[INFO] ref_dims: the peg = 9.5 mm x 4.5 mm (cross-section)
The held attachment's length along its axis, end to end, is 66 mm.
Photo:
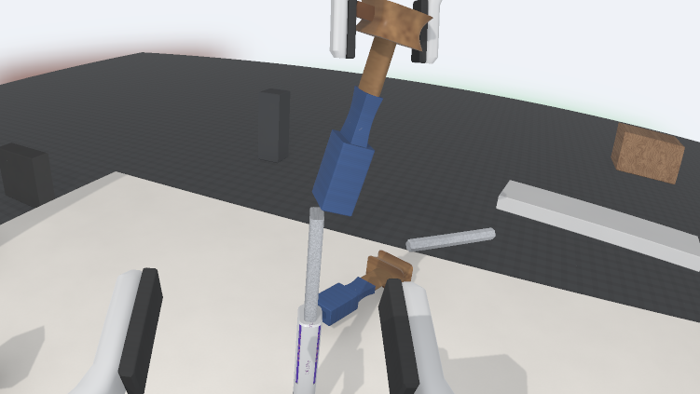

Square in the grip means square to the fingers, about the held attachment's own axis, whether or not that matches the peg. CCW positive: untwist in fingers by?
-4°
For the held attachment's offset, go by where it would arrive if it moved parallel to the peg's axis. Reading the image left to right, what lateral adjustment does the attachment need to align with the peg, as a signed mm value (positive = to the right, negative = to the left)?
-4.3 mm
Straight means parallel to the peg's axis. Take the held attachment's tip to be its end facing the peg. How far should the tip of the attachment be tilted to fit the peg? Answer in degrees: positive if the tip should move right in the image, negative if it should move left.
+14°
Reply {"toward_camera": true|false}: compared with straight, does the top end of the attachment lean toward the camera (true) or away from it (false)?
{"toward_camera": false}
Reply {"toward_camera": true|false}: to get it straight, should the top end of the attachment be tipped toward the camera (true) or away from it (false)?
{"toward_camera": true}
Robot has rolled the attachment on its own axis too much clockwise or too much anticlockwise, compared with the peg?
anticlockwise
